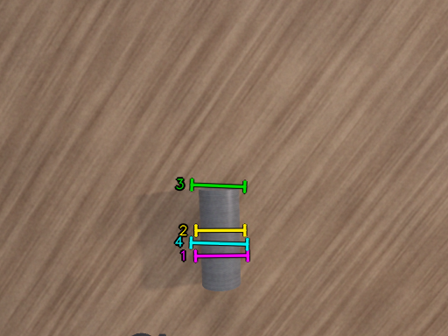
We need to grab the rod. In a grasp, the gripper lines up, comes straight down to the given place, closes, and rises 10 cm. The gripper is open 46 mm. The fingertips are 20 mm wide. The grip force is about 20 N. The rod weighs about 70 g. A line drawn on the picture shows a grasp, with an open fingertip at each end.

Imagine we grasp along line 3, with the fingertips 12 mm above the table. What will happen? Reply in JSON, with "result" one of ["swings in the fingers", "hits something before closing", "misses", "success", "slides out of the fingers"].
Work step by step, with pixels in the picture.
Open fingertips: [191, 184] and [244, 186]
Way in: clear.
The fingers overlap it by 23 mm from their tips.
Width at the pads: 34 mm
Once gripped, the pads press on it head-on.
Weight: about 70 g
Center of mass: [220, 236], 40 mm horizontally from the middle of where it's gripped
The pads can hold that.
Answer: {"result": "success"}
